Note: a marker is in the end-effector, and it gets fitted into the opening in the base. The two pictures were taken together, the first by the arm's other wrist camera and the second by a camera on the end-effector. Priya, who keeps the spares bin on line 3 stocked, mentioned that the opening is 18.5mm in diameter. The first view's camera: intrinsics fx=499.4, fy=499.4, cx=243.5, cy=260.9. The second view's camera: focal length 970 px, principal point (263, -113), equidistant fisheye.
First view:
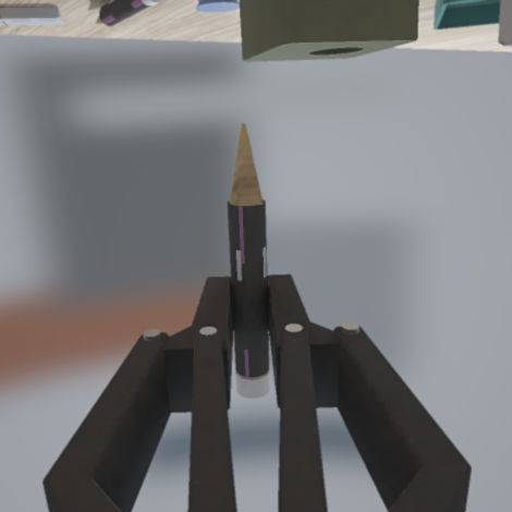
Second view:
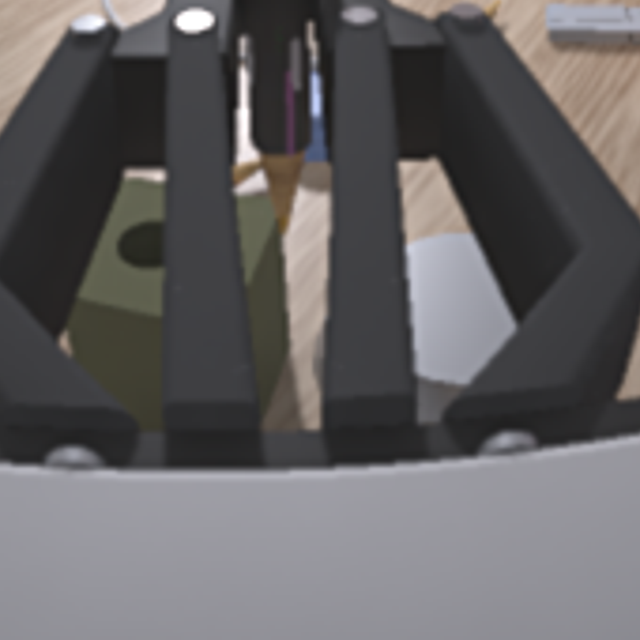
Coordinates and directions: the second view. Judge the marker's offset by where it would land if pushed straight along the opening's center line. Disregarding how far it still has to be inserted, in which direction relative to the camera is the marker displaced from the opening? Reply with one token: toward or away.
toward
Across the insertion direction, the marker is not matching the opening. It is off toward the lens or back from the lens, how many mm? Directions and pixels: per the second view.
Toward the lens, 25 mm.
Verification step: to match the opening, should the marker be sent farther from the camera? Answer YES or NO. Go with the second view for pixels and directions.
YES
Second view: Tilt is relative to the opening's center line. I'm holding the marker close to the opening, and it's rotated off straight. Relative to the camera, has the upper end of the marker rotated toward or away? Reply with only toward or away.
away
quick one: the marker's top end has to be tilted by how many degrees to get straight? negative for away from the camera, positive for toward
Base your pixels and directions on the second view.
+3°
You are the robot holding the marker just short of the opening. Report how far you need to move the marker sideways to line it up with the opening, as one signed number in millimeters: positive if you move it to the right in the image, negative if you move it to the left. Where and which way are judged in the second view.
-31 mm
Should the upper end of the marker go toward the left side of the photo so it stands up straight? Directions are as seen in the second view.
Yes
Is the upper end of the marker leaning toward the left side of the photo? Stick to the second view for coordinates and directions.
No
